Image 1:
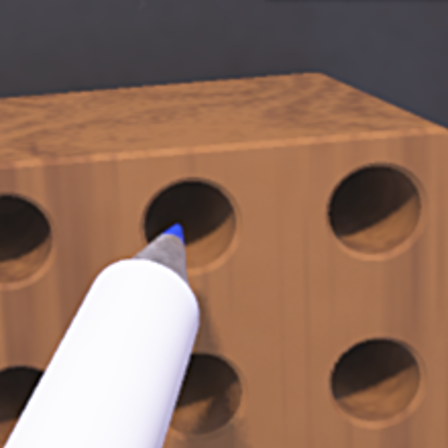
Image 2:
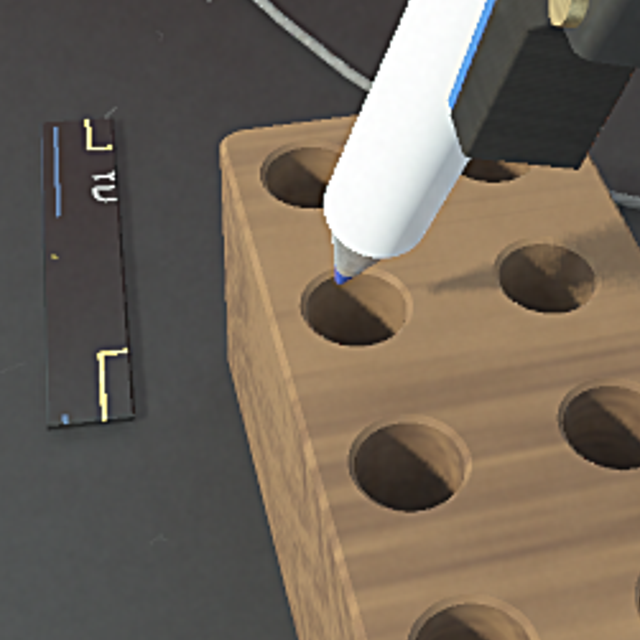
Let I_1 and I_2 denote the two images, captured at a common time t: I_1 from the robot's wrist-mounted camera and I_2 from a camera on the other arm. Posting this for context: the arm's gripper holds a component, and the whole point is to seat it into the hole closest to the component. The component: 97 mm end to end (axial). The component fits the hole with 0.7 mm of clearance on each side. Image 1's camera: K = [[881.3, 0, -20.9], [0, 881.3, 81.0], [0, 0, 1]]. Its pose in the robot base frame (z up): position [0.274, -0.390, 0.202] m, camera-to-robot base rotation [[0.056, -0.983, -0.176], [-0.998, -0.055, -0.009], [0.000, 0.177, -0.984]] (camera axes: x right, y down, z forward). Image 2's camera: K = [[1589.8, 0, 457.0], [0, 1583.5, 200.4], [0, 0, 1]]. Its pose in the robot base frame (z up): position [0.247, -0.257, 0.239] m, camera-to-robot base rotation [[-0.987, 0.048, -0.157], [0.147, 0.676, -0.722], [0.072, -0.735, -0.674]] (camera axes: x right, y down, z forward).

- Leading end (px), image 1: (177, 229)
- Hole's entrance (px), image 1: (191, 226)
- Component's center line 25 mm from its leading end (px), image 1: (143, 309)
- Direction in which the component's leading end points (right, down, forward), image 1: [0.38, -0.28, 0.88]
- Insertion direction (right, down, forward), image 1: [0.00, -0.18, 0.98]
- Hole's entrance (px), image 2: (356, 305)
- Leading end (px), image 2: (340, 279)
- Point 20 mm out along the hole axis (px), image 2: (360, 213)
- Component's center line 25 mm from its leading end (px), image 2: (376, 209)
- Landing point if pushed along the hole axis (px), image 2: (338, 330)
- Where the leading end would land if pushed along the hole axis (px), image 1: (162, 206)

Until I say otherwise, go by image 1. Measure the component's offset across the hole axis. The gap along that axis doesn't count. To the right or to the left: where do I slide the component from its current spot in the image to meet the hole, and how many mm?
To the right, 5 mm

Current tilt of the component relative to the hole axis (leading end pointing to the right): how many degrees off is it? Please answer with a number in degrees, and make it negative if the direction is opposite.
22

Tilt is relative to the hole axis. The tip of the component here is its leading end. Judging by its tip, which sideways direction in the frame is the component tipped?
Right

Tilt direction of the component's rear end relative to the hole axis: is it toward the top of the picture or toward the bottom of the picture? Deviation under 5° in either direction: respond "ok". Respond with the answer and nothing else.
Down

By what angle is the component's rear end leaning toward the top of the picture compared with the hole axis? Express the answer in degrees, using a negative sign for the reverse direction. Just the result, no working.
-7

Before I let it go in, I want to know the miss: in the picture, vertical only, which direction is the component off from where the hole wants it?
Up

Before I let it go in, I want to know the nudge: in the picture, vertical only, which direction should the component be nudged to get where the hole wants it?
Down
